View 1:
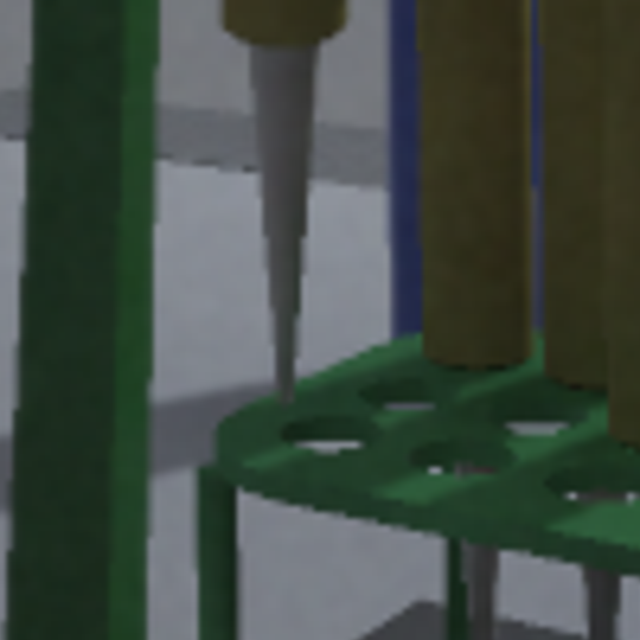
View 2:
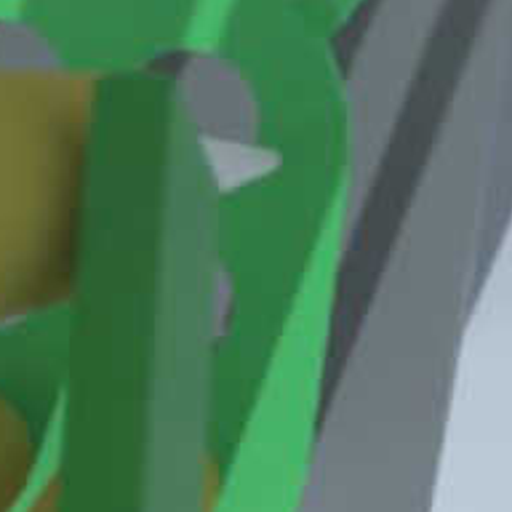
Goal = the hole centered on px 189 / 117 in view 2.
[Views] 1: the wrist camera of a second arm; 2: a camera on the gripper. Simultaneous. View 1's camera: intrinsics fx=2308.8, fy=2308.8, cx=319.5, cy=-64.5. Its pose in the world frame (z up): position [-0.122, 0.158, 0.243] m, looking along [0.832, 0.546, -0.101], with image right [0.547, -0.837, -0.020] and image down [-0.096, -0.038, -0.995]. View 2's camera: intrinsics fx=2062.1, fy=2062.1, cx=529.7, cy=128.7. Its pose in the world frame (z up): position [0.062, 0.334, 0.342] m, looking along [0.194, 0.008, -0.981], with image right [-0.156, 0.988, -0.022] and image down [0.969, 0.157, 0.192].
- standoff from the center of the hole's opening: 1.9 mm
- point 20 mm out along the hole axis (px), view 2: [144, 162]
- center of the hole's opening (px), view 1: [331, 432]
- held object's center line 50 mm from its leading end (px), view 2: [86, 182]
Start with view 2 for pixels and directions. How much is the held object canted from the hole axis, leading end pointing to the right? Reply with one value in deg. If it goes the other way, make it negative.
6
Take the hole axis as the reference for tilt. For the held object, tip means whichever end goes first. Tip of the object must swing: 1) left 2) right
1
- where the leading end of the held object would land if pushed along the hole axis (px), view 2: [273, 155]
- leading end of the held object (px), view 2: [270, 159]
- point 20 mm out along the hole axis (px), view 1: [328, 268]
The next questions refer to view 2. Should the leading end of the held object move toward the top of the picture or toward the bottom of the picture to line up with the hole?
up
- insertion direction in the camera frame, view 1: [0.02, 0.99, 0.10]
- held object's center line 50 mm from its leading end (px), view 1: [283, 14]
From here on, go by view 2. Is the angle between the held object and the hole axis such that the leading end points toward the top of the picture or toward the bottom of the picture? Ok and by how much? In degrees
down, 10°
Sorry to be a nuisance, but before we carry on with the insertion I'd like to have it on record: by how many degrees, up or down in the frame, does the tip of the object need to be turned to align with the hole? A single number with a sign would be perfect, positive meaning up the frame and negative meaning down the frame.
+10°
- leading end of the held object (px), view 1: [285, 401]
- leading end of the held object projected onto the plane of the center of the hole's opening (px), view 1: [285, 417]
